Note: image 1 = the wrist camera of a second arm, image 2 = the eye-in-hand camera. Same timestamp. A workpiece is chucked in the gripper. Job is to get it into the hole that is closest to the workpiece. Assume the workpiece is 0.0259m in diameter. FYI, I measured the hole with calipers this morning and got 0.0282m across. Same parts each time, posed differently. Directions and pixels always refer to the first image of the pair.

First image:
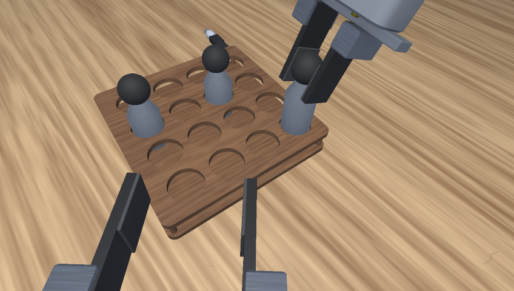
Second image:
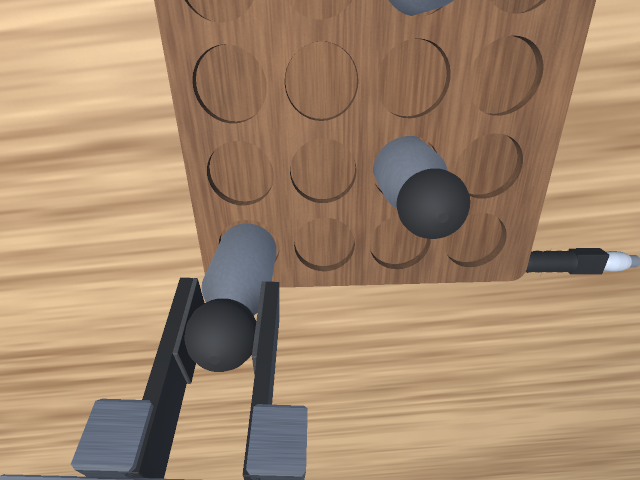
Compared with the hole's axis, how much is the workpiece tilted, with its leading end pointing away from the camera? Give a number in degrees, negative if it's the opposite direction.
0

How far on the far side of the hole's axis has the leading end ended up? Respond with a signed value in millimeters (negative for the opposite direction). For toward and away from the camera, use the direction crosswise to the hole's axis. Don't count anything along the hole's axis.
0.0

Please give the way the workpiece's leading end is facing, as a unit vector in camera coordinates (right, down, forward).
[-0.04, 0.62, 0.79]

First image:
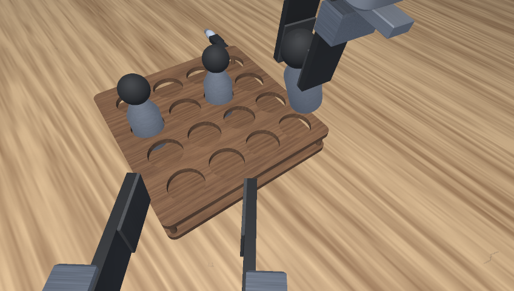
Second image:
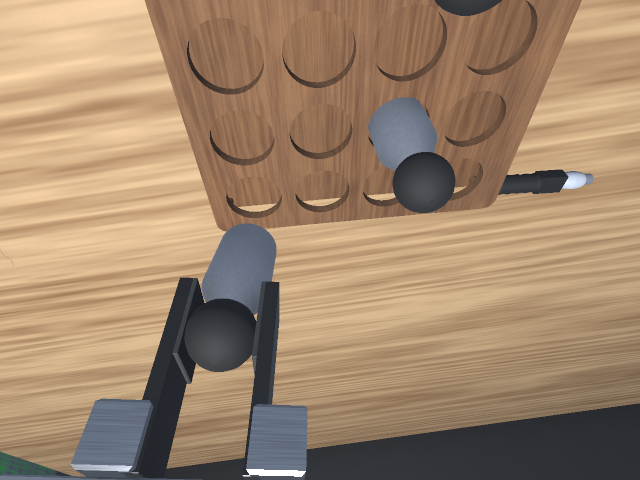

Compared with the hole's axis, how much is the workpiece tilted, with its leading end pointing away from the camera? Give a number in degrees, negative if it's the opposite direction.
19

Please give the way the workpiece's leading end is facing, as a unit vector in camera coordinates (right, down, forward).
[0.22, 0.37, 0.90]

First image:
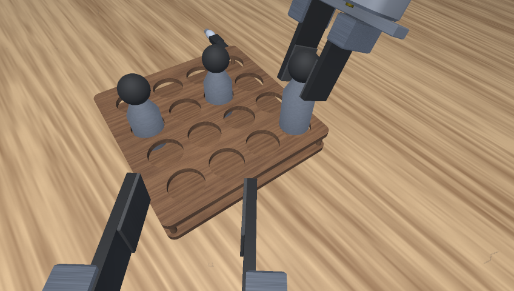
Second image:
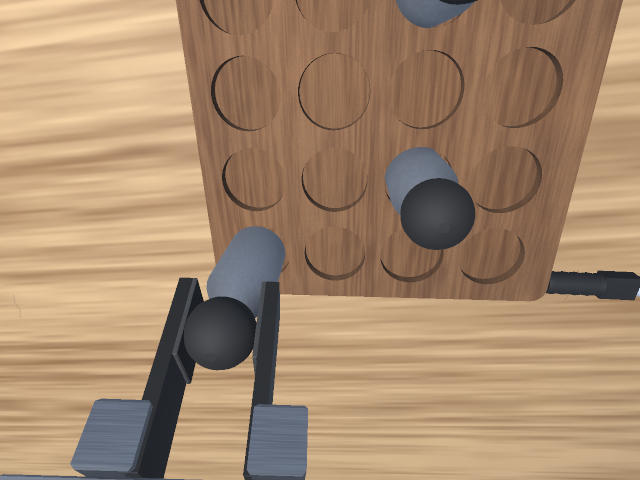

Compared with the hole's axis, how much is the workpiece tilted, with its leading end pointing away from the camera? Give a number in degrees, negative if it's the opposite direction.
-1

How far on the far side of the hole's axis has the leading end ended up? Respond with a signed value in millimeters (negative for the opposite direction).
-1.9

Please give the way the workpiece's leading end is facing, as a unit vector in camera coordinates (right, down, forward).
[-0.03, 0.64, 0.77]

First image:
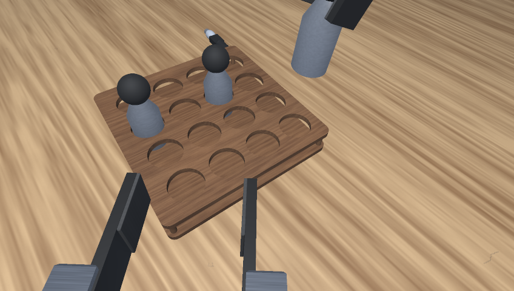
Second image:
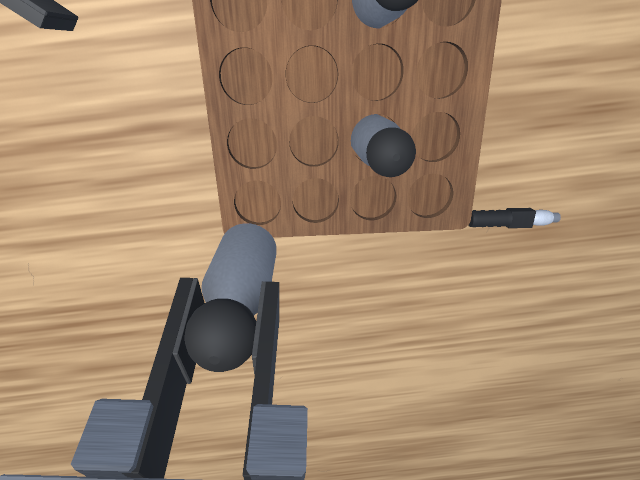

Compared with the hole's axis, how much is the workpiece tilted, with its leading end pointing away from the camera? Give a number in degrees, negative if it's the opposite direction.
-1

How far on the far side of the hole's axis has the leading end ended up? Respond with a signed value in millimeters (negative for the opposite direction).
2.9

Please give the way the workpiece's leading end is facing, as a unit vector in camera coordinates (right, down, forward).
[-0.11, 0.62, 0.78]
